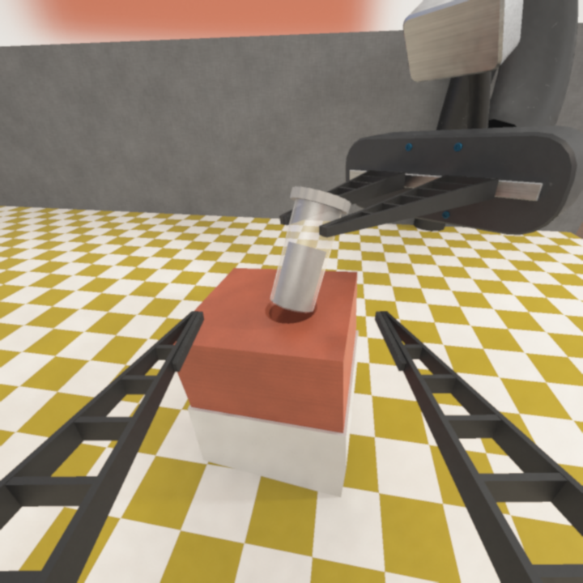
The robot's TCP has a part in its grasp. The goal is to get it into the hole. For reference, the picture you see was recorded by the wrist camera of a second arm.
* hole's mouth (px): (291, 307)
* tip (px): (291, 305)
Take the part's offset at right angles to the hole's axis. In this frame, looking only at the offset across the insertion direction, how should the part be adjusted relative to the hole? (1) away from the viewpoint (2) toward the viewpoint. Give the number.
1
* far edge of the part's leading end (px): (288, 300)
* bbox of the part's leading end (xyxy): [271, 298, 310, 312]
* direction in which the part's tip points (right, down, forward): [-0.26, 0.94, 0.20]
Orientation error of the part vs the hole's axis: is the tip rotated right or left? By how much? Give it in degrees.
left, 21.2°
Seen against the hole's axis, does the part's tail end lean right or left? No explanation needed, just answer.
right
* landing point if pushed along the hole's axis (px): (292, 314)
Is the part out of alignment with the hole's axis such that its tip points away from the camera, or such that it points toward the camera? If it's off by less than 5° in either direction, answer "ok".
toward
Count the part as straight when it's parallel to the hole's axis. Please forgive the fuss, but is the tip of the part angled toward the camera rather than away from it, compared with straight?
Yes
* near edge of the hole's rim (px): (292, 321)
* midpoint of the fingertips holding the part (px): (301, 225)
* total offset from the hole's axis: 7.1 mm
